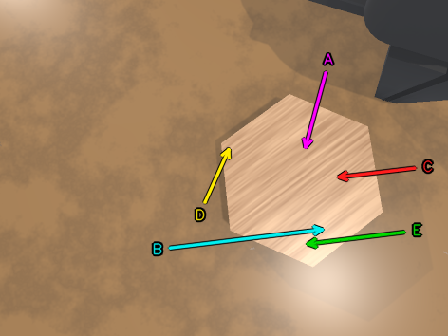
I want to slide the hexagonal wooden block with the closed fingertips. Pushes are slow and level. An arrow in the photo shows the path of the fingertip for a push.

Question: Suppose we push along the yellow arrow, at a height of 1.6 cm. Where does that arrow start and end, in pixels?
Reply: From (204, 202) to (228, 149)

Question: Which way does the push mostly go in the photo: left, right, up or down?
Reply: up

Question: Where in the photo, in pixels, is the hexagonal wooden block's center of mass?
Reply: (297, 179)

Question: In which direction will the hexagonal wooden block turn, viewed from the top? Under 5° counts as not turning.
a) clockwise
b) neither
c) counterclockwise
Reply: a
